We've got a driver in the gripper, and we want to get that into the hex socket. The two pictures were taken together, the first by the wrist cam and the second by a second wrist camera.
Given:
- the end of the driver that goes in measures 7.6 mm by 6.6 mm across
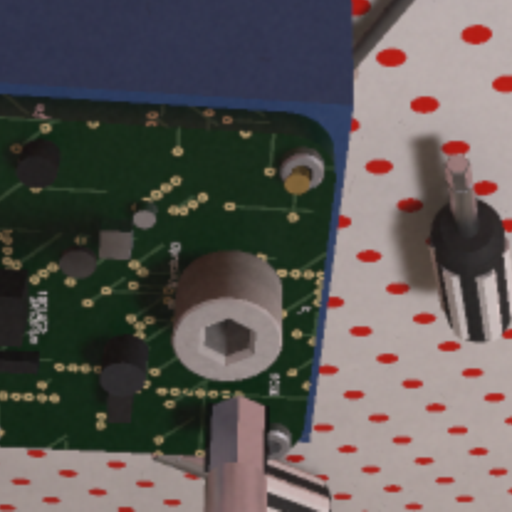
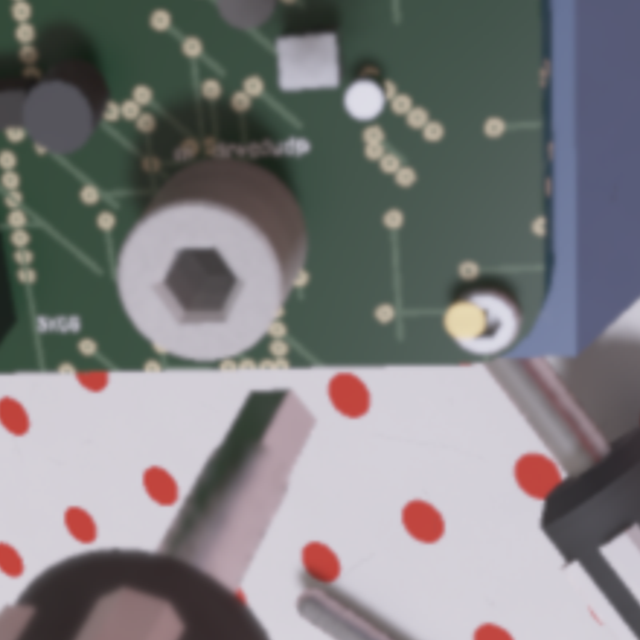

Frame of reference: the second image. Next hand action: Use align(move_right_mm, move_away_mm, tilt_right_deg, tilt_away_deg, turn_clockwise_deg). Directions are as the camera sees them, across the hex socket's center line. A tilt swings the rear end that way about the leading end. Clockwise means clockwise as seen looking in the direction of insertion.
align(-13.1, 7.1, 0, 0, 3)
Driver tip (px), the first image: (238,413)
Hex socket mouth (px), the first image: (227,342)
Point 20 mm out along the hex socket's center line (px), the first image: (221,459)
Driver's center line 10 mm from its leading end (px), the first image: (236,484)
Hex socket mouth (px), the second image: (197,283)
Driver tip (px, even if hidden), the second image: (277,419)
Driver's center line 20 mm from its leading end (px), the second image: (213,538)
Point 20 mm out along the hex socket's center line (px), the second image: (135,380)
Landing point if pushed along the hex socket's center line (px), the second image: (346,291)
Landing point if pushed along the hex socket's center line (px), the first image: (243,267)
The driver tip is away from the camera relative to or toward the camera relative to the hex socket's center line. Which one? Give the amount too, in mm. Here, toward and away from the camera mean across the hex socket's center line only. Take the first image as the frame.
Toward, 14.7 mm
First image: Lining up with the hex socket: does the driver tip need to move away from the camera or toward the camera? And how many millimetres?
Away, 14.7 mm
